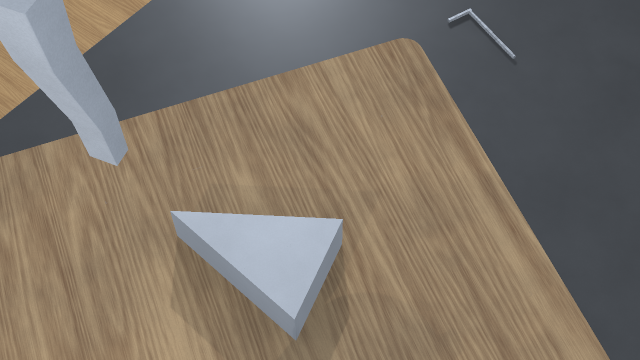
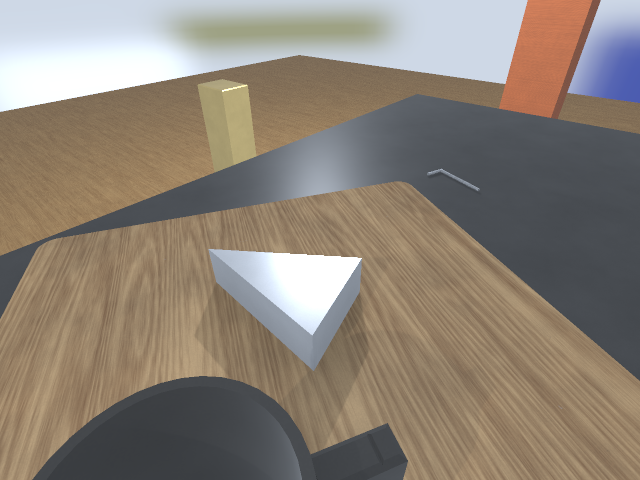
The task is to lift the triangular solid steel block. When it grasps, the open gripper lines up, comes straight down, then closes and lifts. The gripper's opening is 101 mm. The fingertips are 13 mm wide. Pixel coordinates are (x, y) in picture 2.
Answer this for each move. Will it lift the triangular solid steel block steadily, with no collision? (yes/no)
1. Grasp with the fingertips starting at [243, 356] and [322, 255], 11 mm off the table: yes
